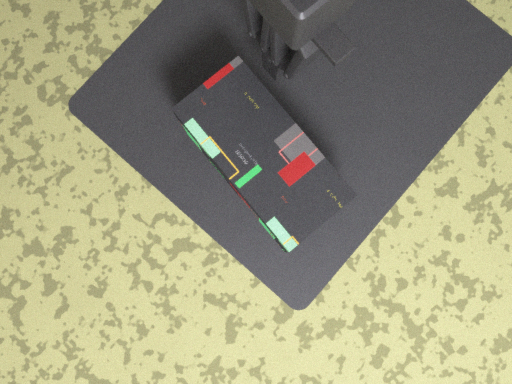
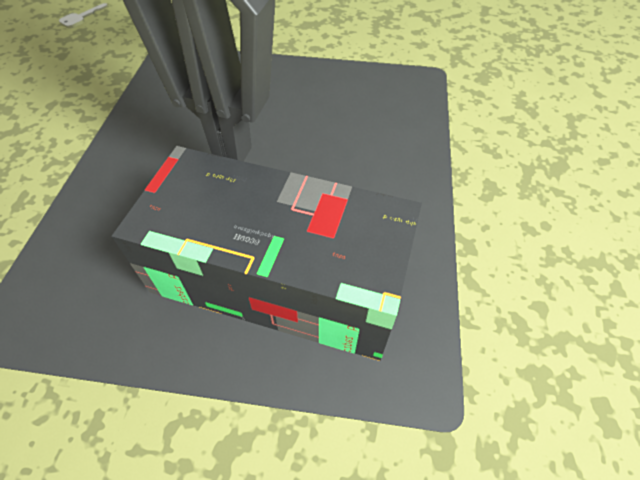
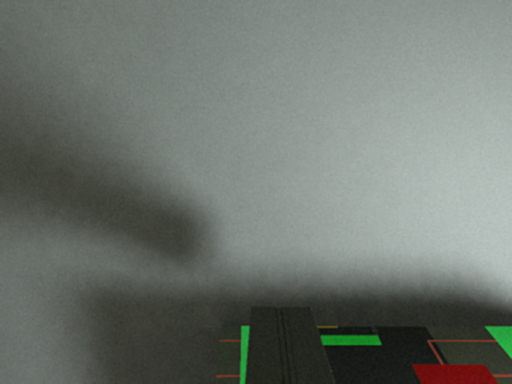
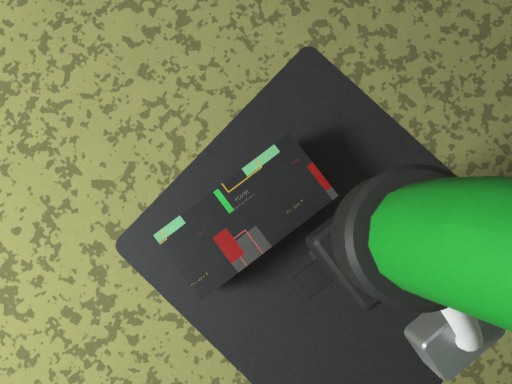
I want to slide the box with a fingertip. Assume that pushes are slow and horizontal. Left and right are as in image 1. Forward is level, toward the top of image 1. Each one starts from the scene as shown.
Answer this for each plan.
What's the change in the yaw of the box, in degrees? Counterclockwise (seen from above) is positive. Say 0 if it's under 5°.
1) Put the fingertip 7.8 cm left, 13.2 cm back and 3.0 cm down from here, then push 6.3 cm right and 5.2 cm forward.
0
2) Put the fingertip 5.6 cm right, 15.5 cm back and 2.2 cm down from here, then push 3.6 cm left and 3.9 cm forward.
0
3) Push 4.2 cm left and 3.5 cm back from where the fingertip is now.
22
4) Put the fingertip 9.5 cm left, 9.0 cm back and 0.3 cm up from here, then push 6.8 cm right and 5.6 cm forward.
-37
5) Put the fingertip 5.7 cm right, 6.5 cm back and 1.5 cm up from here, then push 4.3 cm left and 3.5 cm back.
-22
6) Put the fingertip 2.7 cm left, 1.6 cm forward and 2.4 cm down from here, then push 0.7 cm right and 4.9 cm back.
13
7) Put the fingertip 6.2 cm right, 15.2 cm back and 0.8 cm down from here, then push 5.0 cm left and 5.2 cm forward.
0
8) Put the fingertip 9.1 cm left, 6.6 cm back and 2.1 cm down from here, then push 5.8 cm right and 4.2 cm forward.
-40
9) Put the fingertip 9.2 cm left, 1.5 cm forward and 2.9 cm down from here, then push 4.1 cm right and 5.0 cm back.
0
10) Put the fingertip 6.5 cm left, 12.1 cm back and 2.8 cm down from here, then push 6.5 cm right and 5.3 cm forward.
0
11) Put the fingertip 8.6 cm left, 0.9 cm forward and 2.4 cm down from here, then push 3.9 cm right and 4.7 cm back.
0
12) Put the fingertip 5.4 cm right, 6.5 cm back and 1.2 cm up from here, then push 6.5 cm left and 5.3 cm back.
-41
